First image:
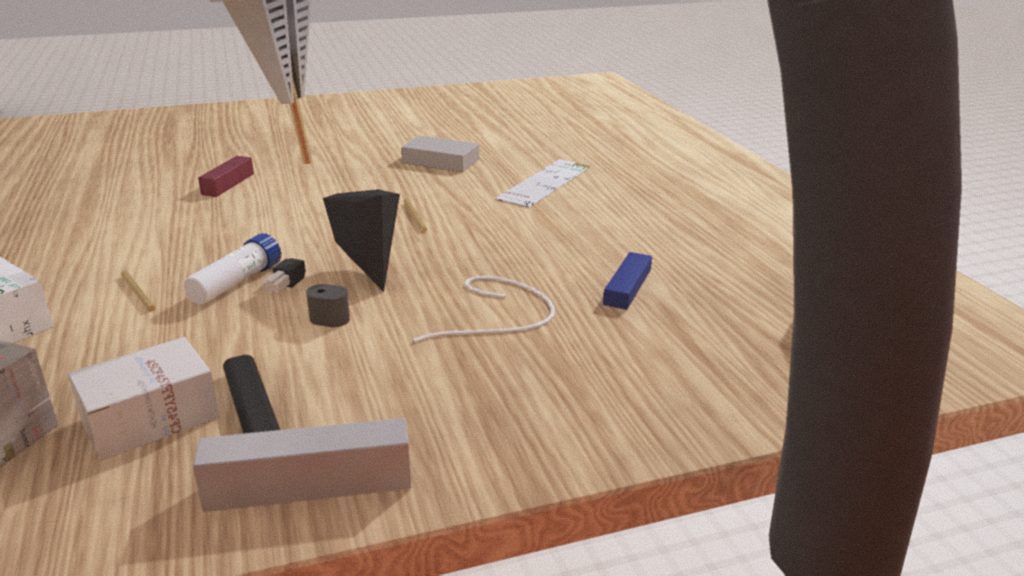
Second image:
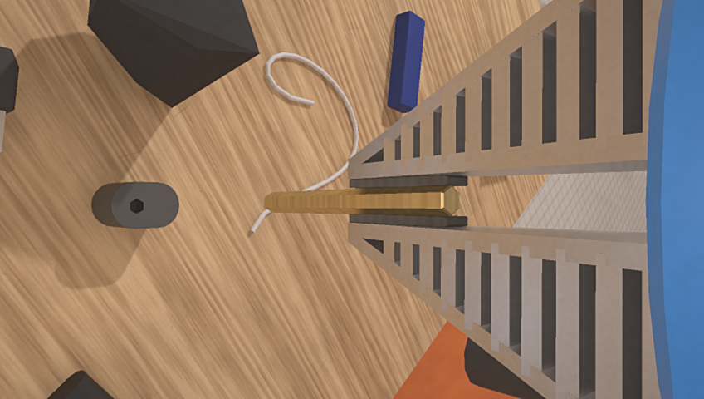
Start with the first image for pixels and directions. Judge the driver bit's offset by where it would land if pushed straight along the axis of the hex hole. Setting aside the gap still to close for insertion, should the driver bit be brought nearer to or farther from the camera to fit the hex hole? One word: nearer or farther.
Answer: nearer
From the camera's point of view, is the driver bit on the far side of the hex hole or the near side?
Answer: The far side
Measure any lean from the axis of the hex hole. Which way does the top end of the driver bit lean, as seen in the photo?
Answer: Left
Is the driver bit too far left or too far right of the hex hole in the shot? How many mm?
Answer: Right, 1 mm
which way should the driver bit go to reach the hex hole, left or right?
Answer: left
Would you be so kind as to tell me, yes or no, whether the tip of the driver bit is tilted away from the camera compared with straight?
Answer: No
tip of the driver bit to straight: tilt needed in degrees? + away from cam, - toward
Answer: +4.2°
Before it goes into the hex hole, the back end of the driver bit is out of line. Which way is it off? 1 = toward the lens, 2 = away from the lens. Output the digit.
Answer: 2
